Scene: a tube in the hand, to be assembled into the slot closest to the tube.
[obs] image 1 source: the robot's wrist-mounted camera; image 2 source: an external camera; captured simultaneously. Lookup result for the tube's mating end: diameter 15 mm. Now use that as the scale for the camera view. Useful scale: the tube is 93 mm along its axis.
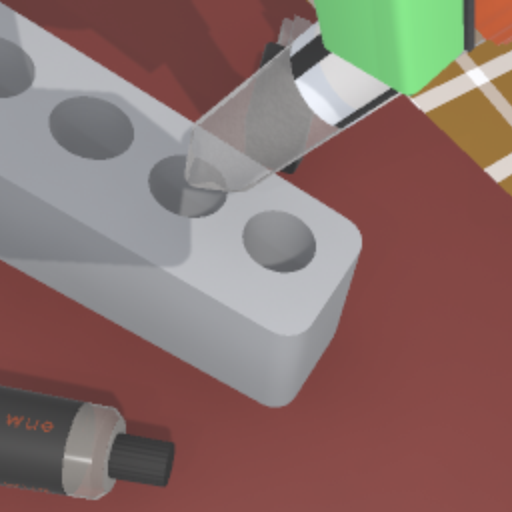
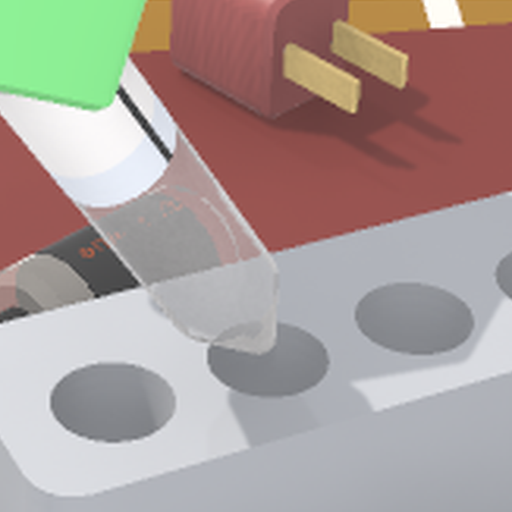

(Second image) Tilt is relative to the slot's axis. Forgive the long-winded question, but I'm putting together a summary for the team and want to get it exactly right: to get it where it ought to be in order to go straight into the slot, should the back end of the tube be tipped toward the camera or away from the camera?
Away
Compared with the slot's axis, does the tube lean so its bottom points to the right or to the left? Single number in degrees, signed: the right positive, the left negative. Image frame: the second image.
23
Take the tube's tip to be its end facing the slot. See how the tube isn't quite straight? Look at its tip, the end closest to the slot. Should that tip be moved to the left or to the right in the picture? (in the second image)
Left
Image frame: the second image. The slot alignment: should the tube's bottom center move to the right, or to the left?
Right
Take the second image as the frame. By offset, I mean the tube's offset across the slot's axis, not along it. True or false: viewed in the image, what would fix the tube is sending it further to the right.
True
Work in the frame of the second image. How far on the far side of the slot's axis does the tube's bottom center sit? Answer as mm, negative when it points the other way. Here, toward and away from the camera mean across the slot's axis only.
-0.7
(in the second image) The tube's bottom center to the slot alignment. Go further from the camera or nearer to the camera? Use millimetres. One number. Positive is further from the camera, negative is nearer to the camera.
0.7
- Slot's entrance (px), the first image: (188, 186)
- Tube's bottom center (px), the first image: (192, 178)
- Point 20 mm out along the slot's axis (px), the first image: (182, 116)
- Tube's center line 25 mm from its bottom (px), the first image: (258, 131)
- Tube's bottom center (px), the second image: (262, 341)
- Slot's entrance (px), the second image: (267, 358)
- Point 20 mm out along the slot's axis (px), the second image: (275, 234)
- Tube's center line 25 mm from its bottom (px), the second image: (187, 244)
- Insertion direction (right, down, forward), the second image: [-0.05, 0.81, 0.58]
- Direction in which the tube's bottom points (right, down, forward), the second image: [0.36, 0.51, 0.78]
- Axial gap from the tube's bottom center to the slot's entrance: 3.3 mm
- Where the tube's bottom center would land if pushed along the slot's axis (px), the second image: (260, 361)
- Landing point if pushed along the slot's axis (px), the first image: (193, 188)
